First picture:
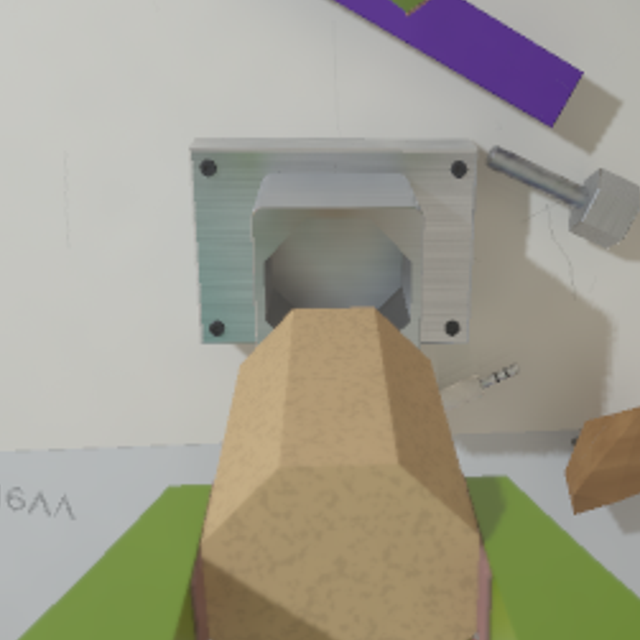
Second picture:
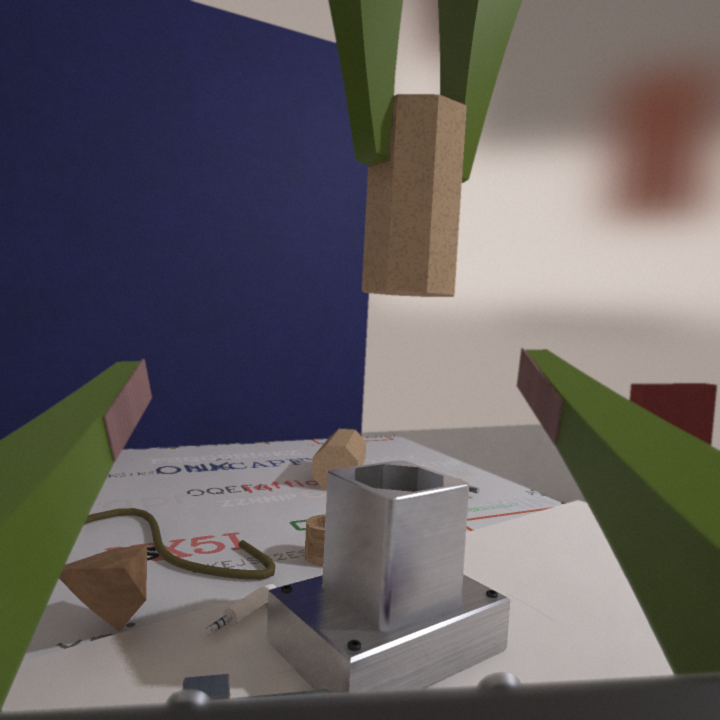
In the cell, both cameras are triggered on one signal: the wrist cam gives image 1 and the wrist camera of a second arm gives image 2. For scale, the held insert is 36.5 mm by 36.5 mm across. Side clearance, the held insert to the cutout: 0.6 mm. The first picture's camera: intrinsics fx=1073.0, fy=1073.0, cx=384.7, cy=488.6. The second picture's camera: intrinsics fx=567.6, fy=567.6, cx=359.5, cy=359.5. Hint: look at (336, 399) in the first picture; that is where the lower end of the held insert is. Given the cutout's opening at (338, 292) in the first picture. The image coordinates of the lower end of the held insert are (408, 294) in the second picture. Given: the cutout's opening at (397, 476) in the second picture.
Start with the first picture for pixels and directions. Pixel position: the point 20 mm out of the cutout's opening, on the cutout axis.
(339, 314)
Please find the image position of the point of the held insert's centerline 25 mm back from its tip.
(338, 450)
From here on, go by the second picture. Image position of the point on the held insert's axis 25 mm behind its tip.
(412, 231)
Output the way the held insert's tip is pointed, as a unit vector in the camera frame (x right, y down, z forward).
[-0.05, 1.00, 0.07]
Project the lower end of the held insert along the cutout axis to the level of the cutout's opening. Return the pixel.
(397, 475)
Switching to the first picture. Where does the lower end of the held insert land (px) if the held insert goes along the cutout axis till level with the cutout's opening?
(333, 296)
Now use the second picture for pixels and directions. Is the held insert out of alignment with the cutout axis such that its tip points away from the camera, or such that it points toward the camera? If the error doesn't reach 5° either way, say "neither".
neither
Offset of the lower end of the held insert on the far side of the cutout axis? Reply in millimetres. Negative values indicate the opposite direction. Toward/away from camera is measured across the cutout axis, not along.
1.7
